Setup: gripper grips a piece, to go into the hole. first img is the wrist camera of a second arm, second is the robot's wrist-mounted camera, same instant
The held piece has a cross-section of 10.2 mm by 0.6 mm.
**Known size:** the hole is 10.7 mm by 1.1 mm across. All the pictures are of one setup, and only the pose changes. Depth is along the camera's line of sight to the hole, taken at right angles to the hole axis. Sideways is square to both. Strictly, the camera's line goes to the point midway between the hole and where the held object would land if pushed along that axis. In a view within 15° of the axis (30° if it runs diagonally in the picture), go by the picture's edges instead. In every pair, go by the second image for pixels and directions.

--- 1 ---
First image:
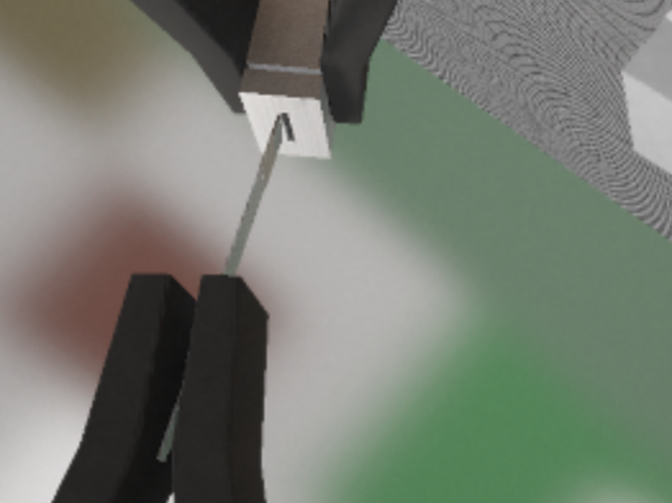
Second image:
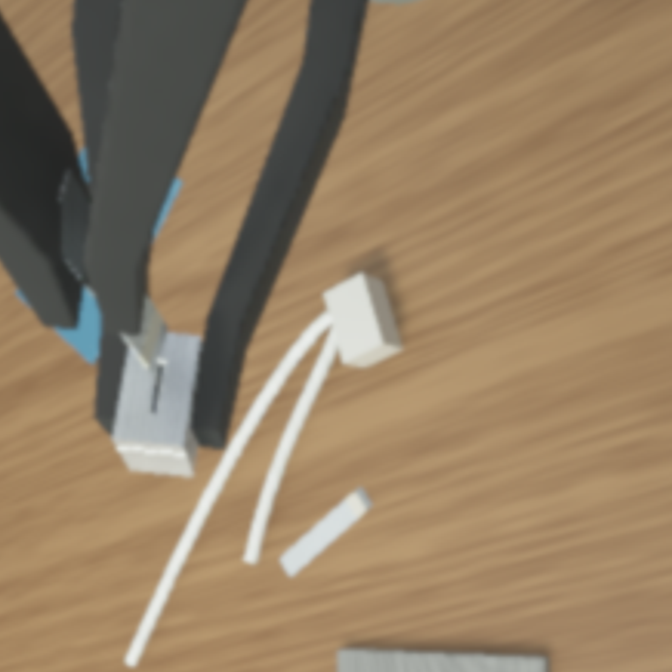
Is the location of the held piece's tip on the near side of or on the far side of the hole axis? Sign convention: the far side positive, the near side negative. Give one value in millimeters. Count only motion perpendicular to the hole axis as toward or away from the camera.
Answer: 5.6

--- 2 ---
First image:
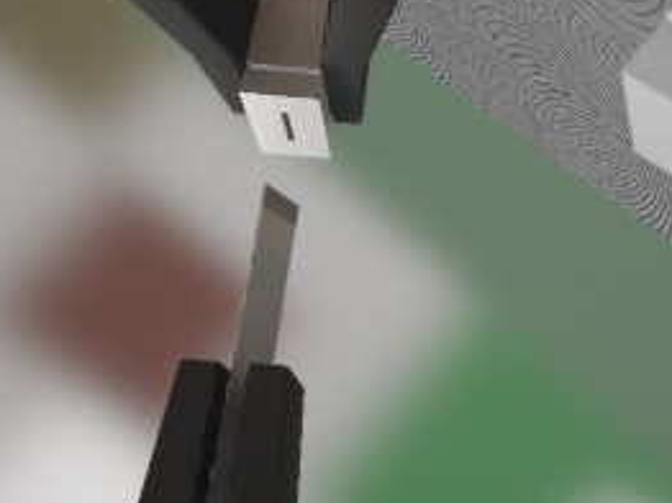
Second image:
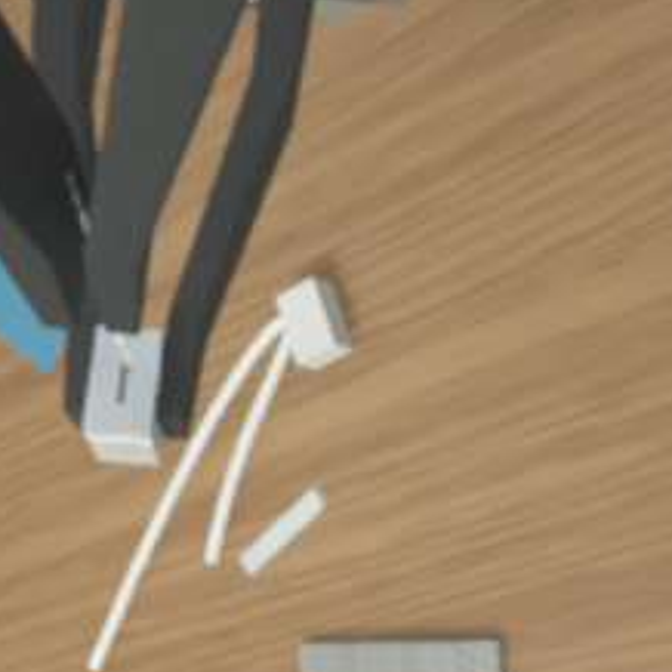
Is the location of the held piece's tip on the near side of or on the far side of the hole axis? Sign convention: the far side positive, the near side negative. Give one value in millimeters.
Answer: 0.1
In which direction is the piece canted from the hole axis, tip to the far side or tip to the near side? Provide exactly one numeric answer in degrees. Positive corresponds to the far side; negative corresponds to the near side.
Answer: 0.9

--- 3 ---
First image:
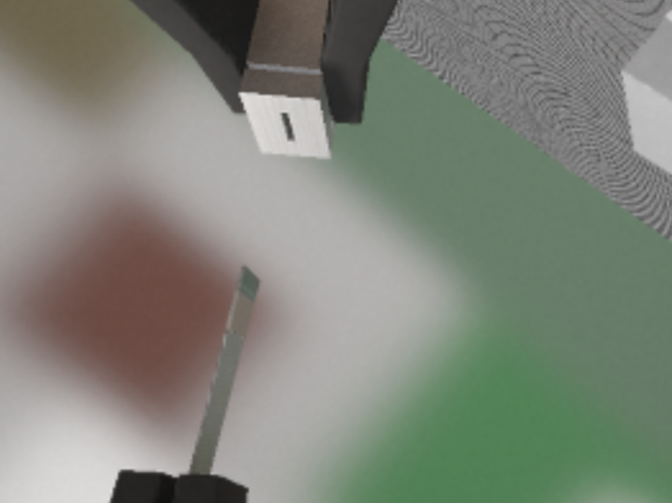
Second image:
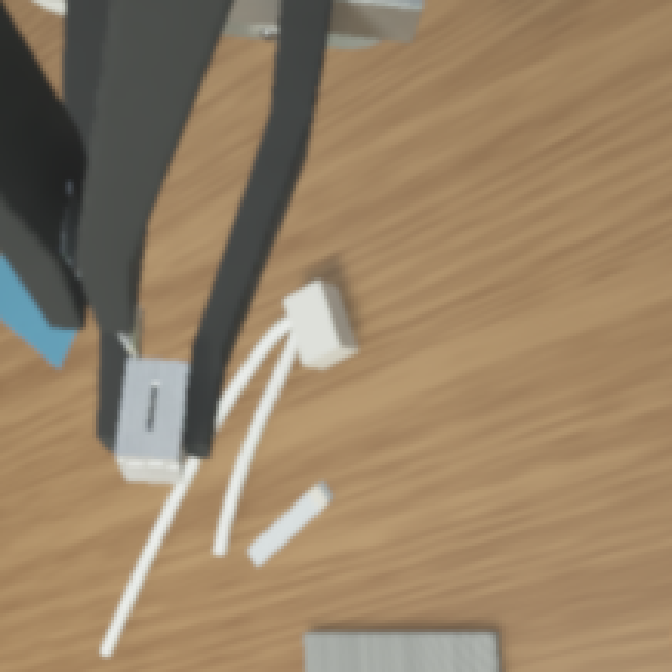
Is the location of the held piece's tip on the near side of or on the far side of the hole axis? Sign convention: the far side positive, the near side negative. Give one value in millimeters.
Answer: 4.9
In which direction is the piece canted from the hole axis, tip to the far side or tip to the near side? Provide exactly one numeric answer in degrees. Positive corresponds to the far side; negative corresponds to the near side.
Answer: 3.1
